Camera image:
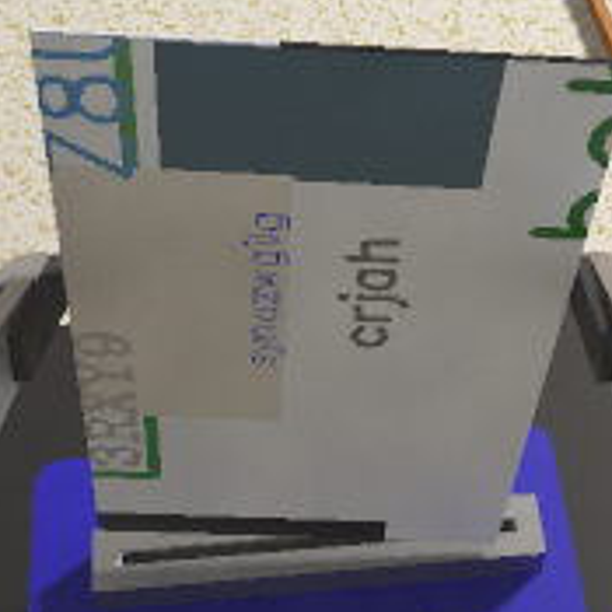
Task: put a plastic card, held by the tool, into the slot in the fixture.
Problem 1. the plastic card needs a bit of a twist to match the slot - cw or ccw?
ccw
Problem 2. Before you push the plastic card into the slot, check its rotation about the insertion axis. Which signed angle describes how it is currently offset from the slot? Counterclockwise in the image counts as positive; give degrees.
-6°
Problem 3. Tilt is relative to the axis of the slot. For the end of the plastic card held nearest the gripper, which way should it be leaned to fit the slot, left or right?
left
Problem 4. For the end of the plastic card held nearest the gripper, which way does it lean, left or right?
right
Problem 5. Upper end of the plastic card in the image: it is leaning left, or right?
right
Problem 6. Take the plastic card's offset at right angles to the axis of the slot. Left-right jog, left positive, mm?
-2.7 mm
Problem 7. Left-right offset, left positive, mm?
2.7 mm
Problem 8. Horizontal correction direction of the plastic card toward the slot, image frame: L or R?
R
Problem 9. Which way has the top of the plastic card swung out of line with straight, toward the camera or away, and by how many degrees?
Away from the camera, 4°
